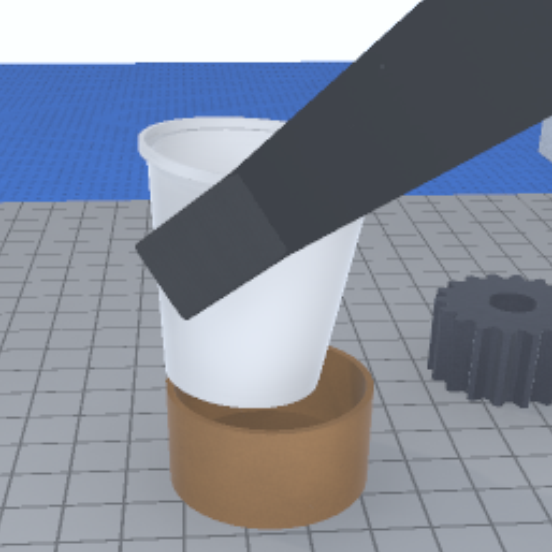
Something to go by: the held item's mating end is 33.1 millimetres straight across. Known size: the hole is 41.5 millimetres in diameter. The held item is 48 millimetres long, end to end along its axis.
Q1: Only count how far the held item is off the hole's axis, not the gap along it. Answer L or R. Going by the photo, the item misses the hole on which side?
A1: L
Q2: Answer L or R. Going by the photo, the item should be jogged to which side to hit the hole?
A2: R
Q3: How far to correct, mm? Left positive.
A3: -6.0 mm
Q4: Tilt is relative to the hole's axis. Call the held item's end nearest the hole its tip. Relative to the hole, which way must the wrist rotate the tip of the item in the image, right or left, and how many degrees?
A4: Right, 5 degrees
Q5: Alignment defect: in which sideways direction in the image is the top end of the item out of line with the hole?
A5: Right
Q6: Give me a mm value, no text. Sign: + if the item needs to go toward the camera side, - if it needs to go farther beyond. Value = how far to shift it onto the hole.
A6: 1.6
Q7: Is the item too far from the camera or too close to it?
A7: Too far from the camera, by 1.6 mm.
